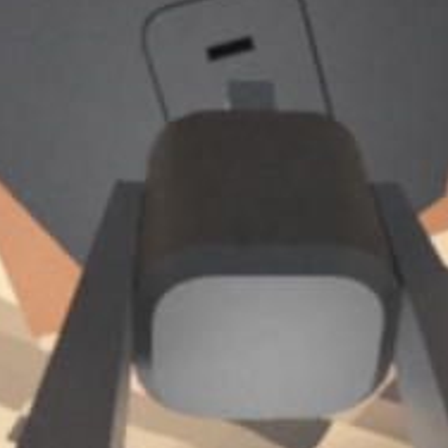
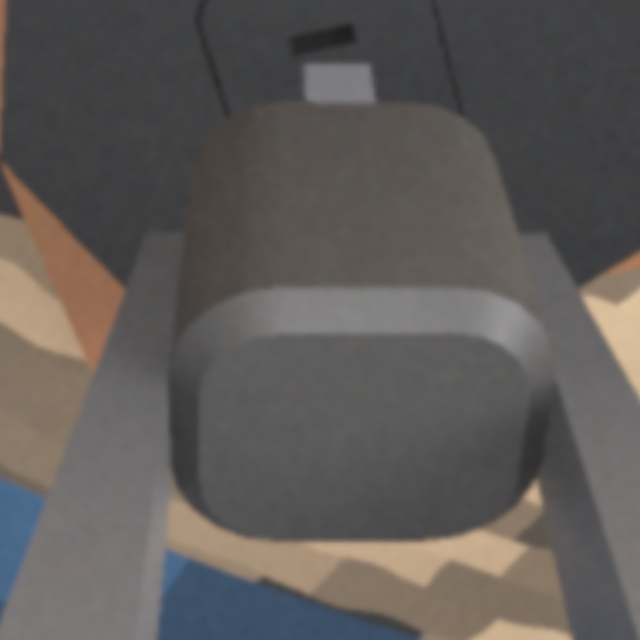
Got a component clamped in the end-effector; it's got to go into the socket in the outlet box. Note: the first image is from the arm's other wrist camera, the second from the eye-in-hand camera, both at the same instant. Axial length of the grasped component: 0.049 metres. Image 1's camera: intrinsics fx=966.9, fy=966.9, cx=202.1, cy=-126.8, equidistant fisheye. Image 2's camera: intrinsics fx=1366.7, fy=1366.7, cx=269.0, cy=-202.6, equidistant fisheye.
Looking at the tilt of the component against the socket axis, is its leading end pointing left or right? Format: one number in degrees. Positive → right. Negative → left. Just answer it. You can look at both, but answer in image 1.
4

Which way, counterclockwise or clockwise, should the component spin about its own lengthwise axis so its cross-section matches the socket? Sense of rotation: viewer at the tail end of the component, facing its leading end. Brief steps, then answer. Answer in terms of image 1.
Across its leading end, its midline runs from (225, 123) to (270, 124)
Matched to the socket, that would run from (226, 129) to (269, 118)
So it's rolled about 16° clockwise
Answer: Counterclockwise

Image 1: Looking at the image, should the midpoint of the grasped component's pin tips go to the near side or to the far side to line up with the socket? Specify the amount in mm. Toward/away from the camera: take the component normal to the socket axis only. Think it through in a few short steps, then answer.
Image 1: leading end at (247, 124), socket at (240, 86)
Image 2: leading end at (334, 127), socket at (336, 90)
Let g be the gap along the axis, d the offset away from image 1's camera, and s the offset to the right in image 1
s ≈ -0.2 mm
In image 1 it looks 5.5 mm out along the axis: 0.37 g + 0.93 d = 5.5
In image 2 it looks 3.7 mm out along the axis: 0.49 g - 0.85 d + 0.18 s = 3.7
Solving: g = 10.6 mm, d = 1.7 mm
Answer: Near side, 1.7 mm

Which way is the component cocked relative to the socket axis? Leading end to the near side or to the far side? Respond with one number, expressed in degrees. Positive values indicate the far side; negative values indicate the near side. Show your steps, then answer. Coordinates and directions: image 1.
If it were straight, the component would be seen about 24° from end-on
It's seen about 28° from end-on
Its tail end leans 28 - 24 = 4° to the far side, so its leading end points to the near side
Answer: -4

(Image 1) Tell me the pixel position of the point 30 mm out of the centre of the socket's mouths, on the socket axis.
(260, 172)

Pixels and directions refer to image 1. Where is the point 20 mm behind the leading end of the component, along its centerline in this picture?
(254, 197)

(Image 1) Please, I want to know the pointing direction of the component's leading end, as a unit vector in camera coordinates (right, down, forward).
[0.00, -0.22, 0.98]

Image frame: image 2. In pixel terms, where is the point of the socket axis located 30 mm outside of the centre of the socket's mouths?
(334, 254)

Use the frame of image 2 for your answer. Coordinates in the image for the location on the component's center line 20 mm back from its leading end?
(343, 228)

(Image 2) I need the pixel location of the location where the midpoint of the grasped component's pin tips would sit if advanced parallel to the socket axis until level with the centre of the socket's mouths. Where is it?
(335, 76)

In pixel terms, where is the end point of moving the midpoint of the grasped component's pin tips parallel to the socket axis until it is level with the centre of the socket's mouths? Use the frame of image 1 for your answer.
(241, 96)

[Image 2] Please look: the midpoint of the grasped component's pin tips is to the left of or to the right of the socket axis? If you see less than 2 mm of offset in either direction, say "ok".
ok
